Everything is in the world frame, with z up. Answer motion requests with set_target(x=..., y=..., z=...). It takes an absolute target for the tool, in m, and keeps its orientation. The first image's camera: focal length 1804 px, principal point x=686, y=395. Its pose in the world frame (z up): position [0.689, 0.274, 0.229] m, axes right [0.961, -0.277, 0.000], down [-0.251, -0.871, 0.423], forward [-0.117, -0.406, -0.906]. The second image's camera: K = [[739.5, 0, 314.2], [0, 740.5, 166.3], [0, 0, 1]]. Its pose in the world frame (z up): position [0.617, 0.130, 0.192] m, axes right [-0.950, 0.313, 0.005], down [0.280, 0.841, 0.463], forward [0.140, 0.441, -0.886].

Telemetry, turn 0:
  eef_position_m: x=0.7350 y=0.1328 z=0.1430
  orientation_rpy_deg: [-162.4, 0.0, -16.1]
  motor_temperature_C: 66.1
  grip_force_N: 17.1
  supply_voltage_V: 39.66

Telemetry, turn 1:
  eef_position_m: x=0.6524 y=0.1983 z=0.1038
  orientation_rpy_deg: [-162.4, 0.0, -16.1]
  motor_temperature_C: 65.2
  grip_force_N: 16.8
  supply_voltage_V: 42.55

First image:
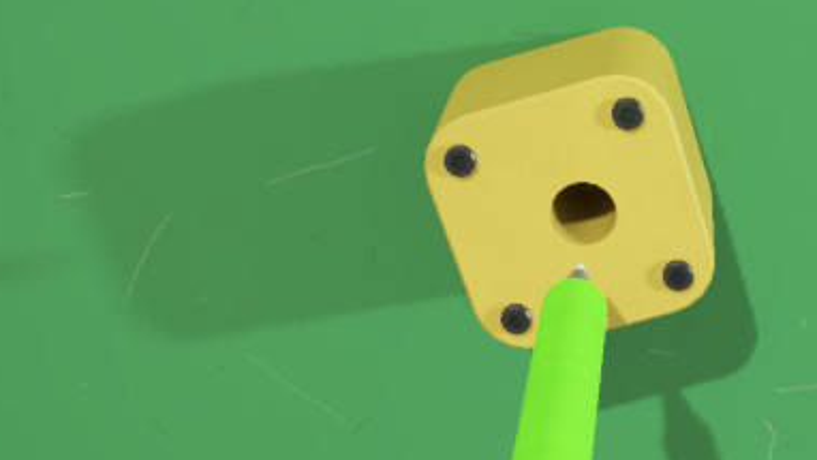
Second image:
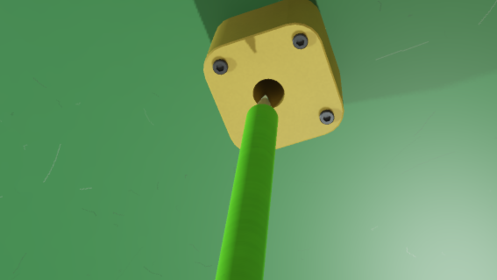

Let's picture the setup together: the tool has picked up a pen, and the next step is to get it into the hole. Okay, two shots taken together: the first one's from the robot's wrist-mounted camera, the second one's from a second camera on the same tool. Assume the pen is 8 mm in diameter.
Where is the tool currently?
x=0.6524 y=0.1983 z=0.1038
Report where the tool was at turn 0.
x=0.7350 y=0.1328 z=0.1430
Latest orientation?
[-162.4, 0.0, -16.1]
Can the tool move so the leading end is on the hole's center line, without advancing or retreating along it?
set_target(x=0.6533, y=0.2017, z=0.1038)
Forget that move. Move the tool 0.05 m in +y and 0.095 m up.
set_target(x=0.6524, y=0.2483, z=0.1988)
